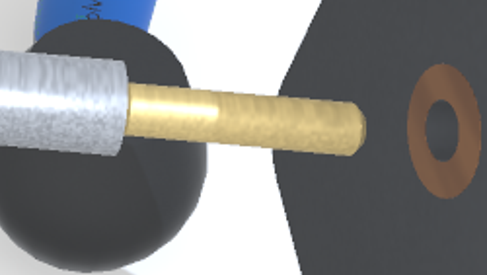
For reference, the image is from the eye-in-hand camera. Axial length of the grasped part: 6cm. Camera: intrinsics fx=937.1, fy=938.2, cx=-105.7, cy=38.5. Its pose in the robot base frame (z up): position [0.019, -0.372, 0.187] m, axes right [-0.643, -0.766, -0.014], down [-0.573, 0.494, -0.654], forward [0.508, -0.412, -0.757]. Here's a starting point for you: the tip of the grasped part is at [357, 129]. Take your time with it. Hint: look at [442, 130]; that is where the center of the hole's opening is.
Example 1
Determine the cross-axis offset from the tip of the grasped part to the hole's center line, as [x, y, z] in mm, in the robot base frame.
[0.0, 0.0, 0.2]
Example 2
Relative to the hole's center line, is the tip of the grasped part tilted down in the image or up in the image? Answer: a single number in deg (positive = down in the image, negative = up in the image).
4
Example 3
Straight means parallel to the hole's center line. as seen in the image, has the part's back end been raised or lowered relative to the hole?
it's been raised.
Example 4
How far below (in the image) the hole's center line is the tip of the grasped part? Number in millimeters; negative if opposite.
0.1
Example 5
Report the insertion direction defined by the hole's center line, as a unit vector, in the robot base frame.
[-0.67, -0.74, 0.00]
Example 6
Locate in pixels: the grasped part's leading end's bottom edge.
[356, 148]
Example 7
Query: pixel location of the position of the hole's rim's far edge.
[425, 130]
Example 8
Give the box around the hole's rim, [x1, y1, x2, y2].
[425, 99, 459, 162]
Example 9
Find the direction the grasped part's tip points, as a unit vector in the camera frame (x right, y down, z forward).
[0.99, 0.09, -0.05]
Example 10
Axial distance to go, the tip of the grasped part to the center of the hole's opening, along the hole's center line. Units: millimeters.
6.2 mm
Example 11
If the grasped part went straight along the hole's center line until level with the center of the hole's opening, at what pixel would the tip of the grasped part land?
[441, 131]
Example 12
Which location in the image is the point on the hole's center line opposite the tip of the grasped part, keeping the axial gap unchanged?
[358, 128]
